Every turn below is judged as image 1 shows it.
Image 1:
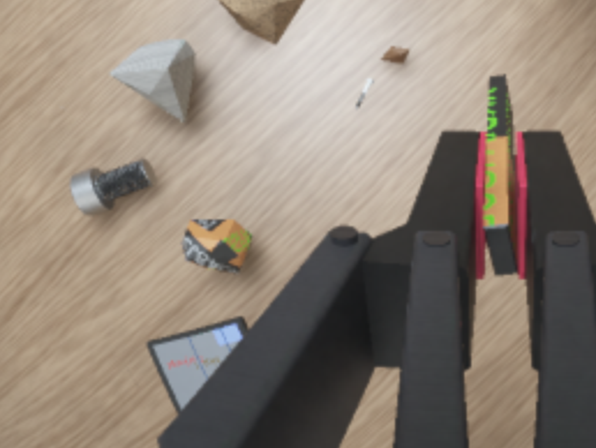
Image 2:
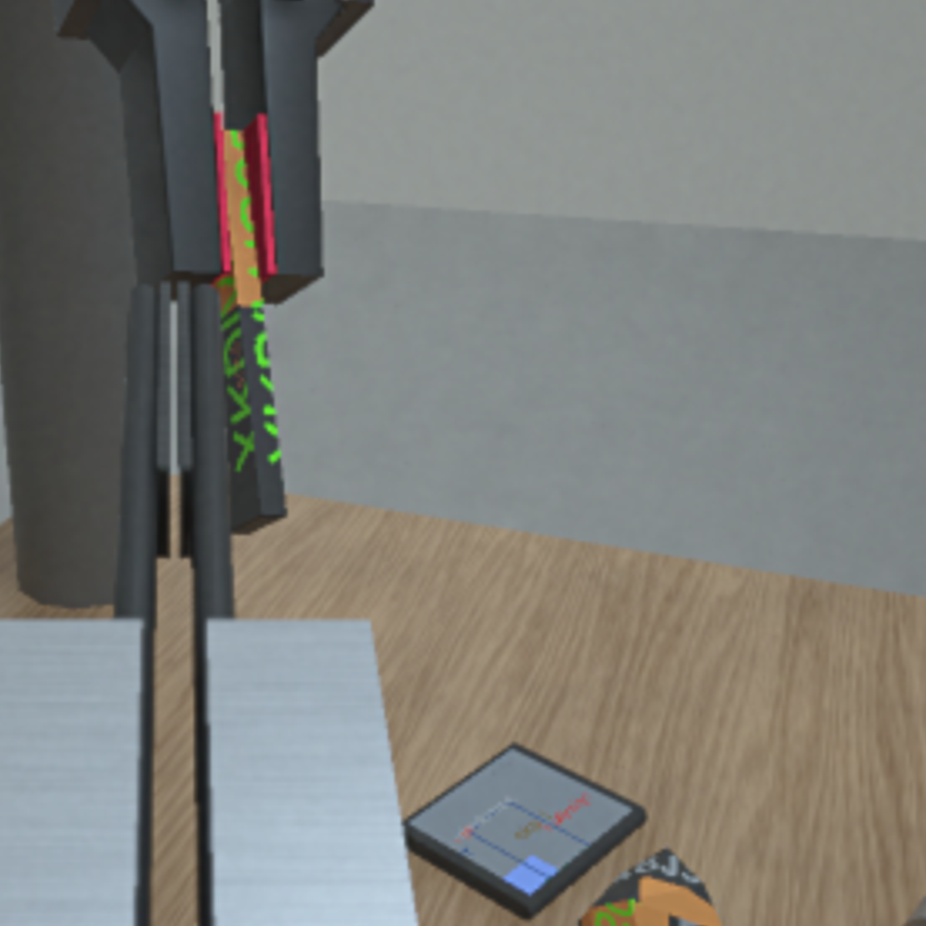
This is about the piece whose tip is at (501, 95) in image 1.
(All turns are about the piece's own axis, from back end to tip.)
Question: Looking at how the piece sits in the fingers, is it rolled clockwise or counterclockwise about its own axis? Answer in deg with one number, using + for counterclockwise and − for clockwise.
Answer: 9
